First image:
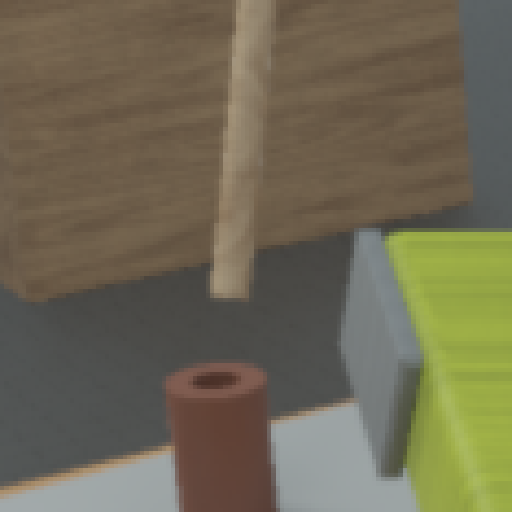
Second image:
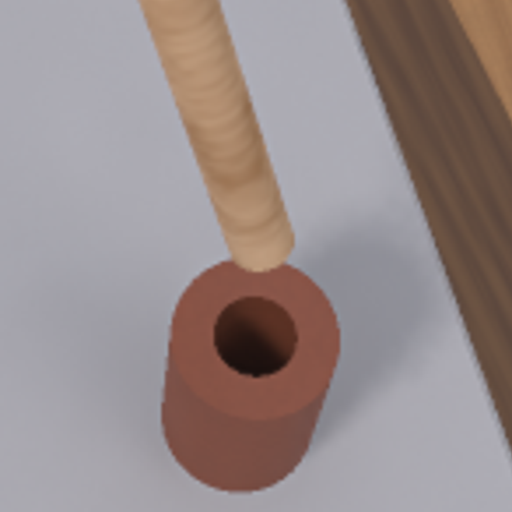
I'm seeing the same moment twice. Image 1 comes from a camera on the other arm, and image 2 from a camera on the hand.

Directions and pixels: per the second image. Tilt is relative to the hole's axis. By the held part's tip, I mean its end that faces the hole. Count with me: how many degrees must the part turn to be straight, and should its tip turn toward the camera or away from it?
11 degrees, away from the camera.

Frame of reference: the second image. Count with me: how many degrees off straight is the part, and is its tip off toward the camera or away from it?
11 degrees, toward the camera.

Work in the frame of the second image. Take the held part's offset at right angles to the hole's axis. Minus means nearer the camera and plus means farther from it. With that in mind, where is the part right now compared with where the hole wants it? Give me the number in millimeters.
+3.4 mm

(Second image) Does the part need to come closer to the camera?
Yes.

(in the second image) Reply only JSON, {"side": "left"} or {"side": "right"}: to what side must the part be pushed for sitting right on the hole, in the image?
{"side": "right"}

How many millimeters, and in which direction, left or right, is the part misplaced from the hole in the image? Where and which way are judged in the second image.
1.1 mm, left

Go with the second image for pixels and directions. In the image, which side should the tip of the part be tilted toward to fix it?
Left

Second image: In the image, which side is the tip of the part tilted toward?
Right
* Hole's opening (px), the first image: [215, 380]
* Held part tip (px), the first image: [230, 297]
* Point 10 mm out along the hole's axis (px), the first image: [208, 317]
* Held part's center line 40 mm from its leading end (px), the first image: [254, 31]
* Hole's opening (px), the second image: [255, 336]
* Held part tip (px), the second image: [261, 243]
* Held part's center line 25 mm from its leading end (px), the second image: [193, 43]
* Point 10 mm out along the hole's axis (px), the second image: [264, 295]
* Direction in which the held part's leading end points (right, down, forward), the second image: [0.27, 0.67, 0.69]
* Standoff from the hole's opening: 12.5 mm
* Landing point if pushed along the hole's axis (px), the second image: [250, 298]
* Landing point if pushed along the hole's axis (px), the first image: [238, 376]

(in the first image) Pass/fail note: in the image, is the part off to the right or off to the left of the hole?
Off to the right

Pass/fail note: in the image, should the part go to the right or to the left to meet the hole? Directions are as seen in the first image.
To the left
